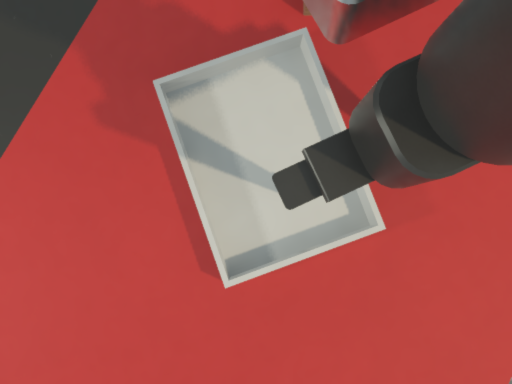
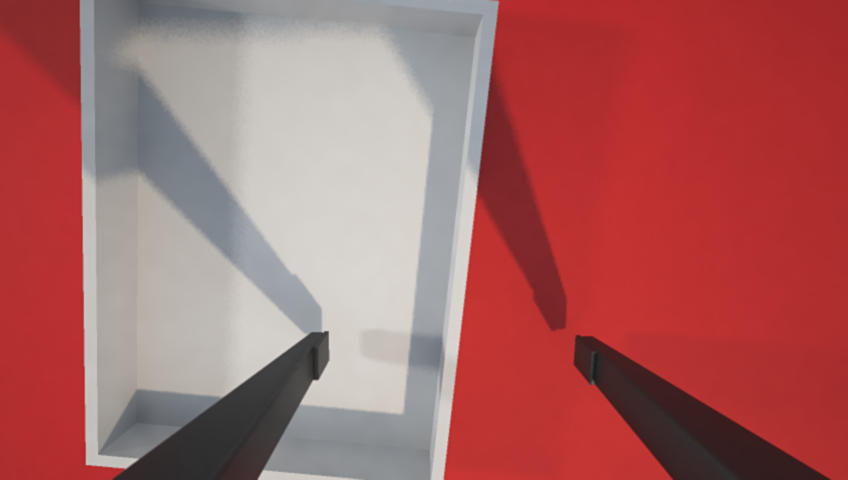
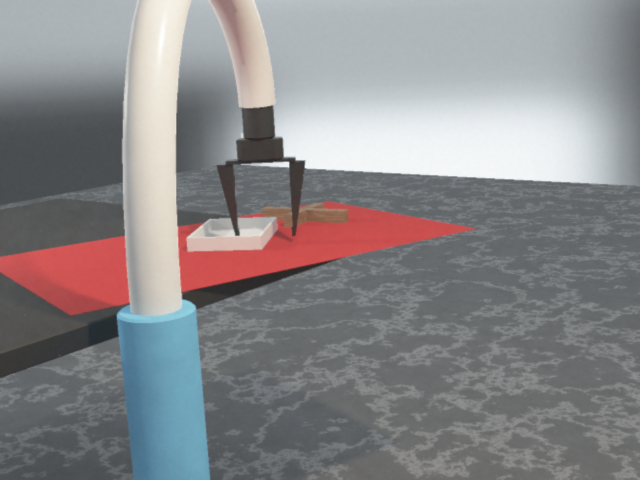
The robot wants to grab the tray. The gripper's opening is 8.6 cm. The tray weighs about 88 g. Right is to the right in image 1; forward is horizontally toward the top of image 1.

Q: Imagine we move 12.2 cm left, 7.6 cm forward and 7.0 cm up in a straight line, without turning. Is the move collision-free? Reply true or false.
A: true
